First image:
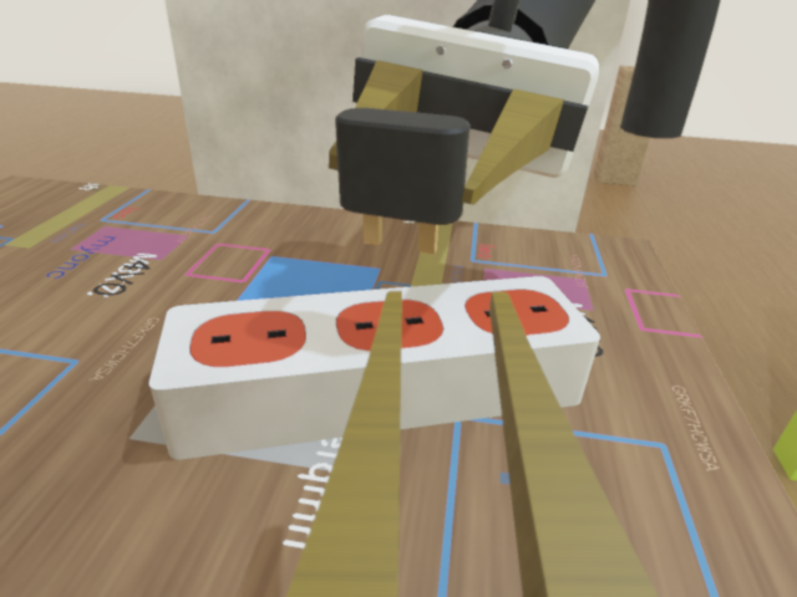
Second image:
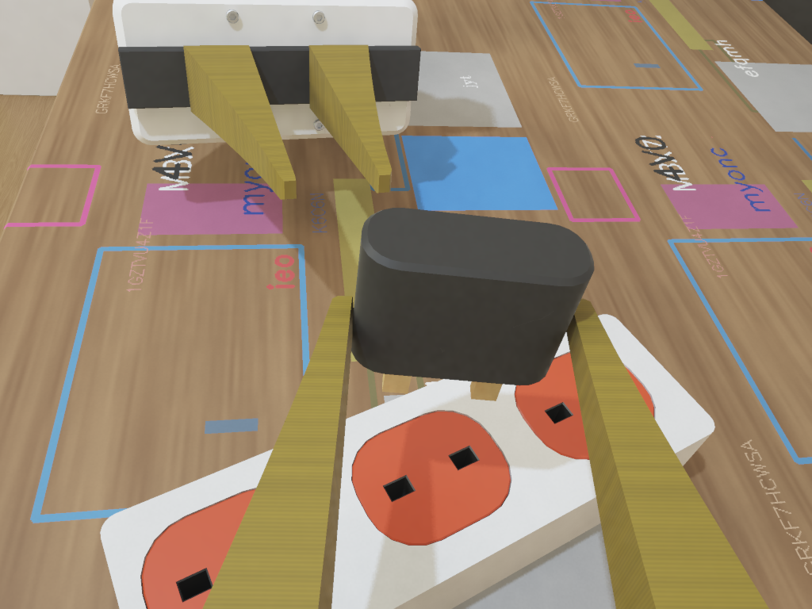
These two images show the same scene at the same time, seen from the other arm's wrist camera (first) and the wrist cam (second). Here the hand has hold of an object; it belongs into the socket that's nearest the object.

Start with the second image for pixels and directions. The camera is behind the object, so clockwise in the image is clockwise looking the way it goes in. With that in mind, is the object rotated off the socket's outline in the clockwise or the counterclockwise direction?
It's rotated off in the clockwise direction.

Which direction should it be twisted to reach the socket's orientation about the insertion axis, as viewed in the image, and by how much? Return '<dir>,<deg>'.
counterclockwise,30

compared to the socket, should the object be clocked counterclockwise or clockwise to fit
counterclockwise

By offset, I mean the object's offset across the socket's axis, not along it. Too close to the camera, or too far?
Too far.

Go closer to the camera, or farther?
Closer.

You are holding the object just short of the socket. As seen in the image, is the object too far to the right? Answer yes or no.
No

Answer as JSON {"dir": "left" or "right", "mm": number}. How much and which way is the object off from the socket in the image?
{"dir": "left", "mm": 4.0}

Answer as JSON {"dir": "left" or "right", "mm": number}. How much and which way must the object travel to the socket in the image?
{"dir": "right", "mm": 4.0}

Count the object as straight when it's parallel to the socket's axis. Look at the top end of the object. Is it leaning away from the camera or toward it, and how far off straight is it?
Away from the camera, 2 degrees

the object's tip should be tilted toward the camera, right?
no

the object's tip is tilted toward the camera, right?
yes
